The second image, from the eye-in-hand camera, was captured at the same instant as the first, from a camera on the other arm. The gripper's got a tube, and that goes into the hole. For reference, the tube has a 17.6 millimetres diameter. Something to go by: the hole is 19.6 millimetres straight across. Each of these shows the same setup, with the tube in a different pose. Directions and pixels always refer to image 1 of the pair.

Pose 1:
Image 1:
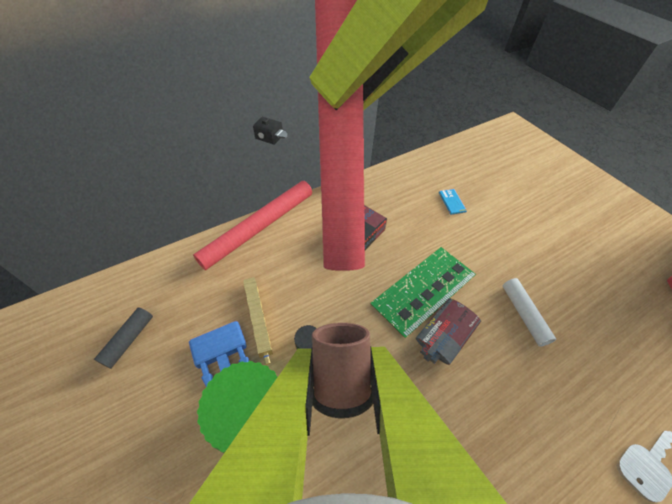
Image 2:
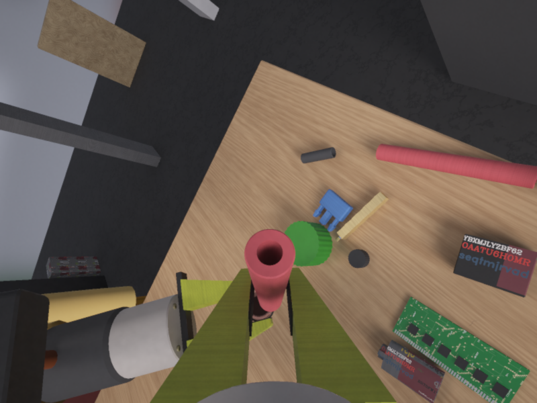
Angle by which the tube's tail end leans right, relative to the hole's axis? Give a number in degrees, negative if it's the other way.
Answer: 0

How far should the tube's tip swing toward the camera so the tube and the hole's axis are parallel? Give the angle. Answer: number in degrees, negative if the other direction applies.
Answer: 0

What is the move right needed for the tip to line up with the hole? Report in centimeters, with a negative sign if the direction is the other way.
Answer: -0.20

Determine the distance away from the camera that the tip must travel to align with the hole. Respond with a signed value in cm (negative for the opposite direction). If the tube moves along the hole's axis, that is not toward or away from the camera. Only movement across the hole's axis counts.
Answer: -0.95

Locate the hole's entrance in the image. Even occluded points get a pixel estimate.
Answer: [341, 333]

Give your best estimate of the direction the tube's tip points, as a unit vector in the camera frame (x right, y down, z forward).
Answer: [0.02, 0.98, 0.18]

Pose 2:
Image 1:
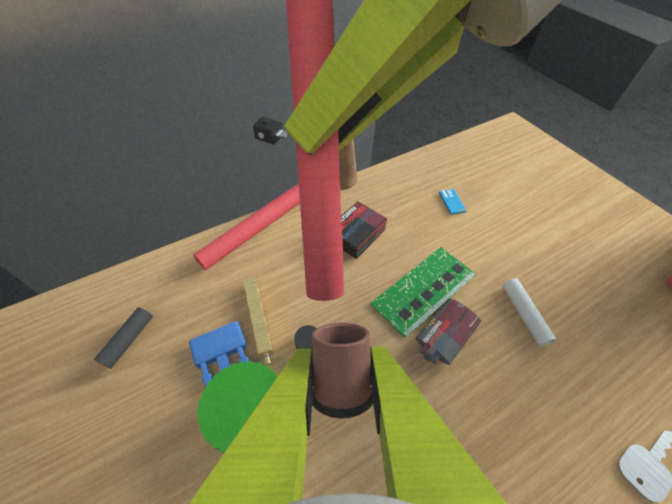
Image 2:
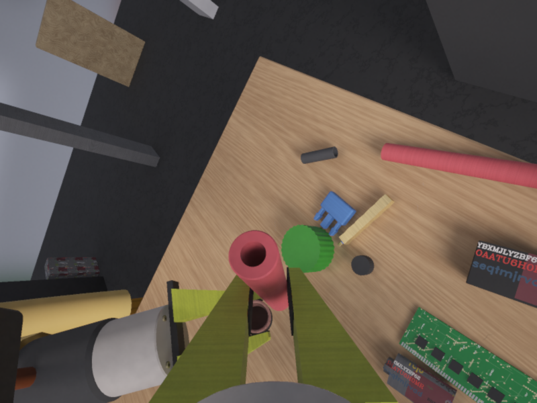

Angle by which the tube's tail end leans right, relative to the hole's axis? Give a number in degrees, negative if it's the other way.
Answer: -1

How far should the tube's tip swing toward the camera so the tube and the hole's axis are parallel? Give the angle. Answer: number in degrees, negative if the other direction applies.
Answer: 5

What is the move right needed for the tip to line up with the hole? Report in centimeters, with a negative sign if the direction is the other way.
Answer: 0.63

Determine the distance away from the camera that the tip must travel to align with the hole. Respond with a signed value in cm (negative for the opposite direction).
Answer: -2.07

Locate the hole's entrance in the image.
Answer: [341, 333]

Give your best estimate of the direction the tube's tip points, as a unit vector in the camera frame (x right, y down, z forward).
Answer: [0.04, 0.96, 0.27]

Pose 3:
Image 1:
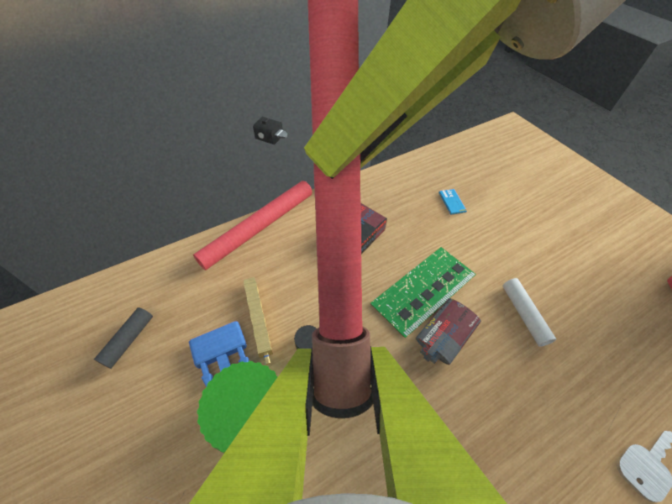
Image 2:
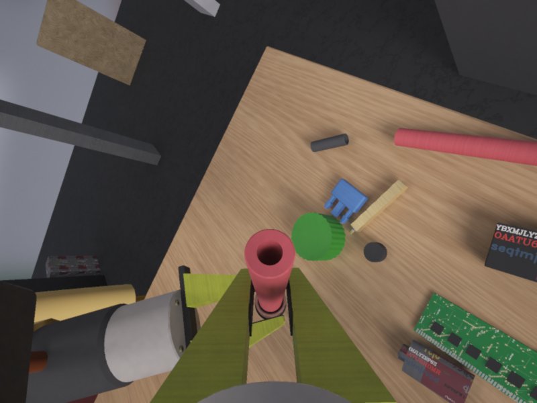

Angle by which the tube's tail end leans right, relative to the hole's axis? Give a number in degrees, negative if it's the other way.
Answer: 0

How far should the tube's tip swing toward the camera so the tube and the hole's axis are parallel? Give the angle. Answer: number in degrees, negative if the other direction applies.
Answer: 0

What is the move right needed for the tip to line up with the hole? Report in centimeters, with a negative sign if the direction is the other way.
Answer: 0.00

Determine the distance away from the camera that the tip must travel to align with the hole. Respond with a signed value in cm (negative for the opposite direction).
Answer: 0.00

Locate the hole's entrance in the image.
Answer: [341, 333]

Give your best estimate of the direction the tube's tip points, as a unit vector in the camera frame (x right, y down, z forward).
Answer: [0.02, 0.98, 0.17]

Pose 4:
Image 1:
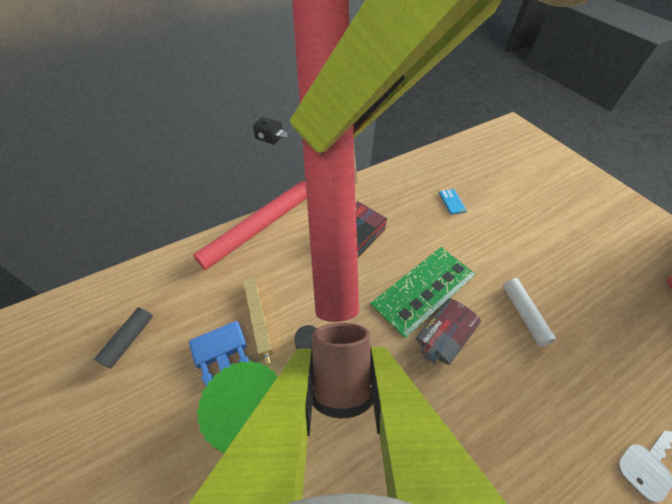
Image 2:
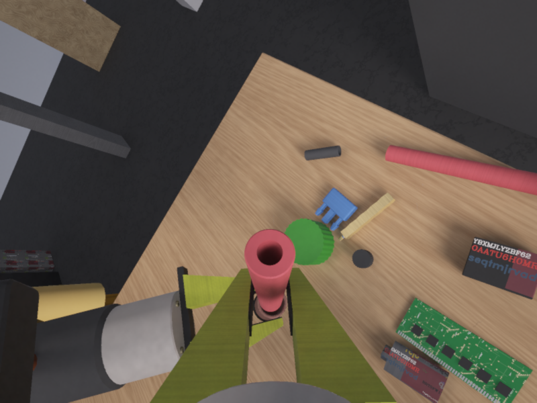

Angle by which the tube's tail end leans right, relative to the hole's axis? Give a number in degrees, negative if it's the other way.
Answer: -1

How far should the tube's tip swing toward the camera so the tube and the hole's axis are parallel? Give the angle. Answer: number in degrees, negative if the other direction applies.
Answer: 7

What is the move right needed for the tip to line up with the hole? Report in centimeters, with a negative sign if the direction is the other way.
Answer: 0.13

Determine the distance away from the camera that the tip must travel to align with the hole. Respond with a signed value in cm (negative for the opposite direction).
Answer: 0.24

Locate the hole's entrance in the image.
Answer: [341, 333]

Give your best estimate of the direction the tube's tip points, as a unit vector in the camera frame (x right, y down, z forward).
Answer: [0.05, 0.96, 0.29]

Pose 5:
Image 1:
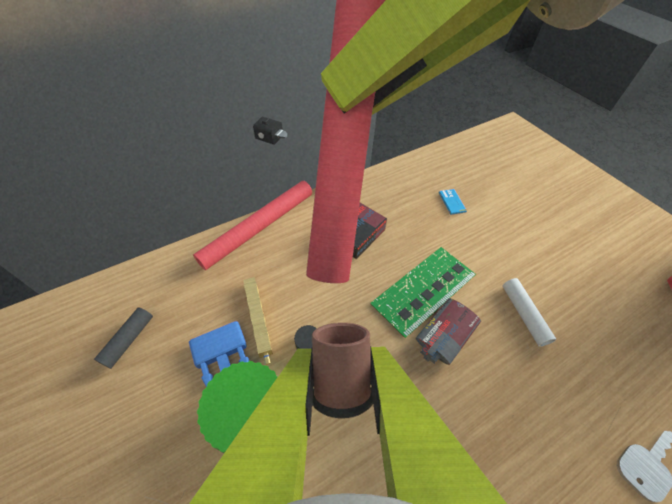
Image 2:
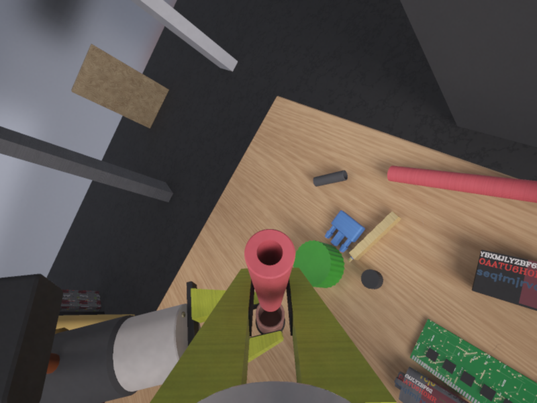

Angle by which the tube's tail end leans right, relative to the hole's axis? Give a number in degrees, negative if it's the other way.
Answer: 9

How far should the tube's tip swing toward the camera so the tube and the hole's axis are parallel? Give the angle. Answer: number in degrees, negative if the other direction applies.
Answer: 2

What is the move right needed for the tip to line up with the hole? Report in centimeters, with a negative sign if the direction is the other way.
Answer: 0.48

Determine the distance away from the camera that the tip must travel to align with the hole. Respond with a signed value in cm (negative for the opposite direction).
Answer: -0.15

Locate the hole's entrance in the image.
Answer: [341, 333]

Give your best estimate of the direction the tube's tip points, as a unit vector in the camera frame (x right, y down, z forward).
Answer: [-0.13, 0.97, 0.20]
